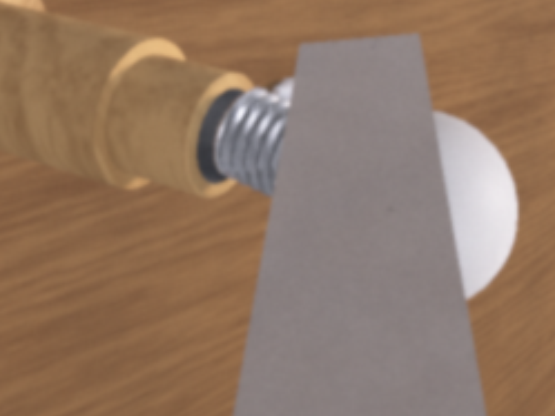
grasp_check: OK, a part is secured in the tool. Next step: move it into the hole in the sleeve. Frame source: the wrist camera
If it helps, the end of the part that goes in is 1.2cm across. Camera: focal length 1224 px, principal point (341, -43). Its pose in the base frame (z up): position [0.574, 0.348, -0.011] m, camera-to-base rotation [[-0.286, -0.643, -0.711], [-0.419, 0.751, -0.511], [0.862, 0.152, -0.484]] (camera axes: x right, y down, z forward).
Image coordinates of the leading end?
(241, 131)

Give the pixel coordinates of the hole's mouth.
(225, 135)

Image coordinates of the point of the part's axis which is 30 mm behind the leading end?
(447, 222)

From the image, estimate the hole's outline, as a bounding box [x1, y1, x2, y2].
[196, 87, 253, 184]

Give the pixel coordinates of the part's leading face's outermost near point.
(217, 124)

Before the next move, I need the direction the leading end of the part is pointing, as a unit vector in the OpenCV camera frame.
[-0.82, -0.27, 0.51]

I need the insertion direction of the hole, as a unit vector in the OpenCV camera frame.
[-0.86, -0.15, 0.48]

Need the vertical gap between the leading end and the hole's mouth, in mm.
2.4 mm

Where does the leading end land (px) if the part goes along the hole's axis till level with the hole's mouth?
(226, 127)

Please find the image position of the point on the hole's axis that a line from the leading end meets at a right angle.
(241, 140)

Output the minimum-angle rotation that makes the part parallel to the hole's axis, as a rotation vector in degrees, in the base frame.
[7, 3, 0]

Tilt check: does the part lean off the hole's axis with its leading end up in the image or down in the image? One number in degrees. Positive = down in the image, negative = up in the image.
-7

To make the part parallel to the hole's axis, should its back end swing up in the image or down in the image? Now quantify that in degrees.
Up, 7 degrees

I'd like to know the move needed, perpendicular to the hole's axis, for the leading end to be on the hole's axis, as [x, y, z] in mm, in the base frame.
[-0.9, 0.7, 0.0]

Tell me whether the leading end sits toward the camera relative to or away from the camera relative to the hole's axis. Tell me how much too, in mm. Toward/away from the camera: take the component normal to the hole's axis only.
Toward, 0.5 mm

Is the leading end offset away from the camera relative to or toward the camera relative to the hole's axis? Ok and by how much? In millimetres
Toward, 0.5 mm

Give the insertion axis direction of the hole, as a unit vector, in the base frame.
[0.00, 0.00, -1.00]

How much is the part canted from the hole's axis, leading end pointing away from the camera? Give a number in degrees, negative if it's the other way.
0
